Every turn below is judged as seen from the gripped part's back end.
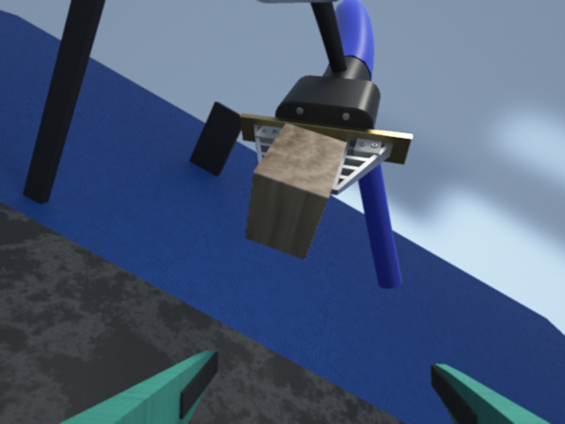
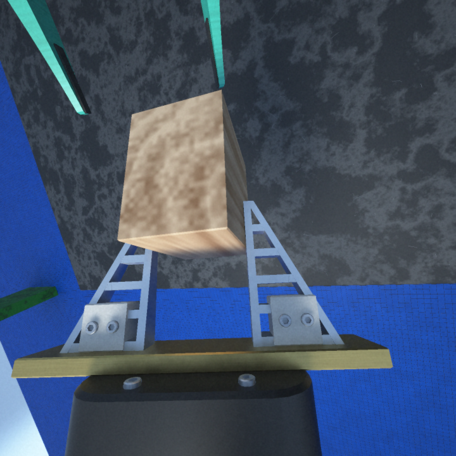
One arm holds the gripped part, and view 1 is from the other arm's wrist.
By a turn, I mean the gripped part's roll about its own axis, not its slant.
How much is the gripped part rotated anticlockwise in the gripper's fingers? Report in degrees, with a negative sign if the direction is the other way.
11.3
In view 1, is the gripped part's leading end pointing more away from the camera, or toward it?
toward
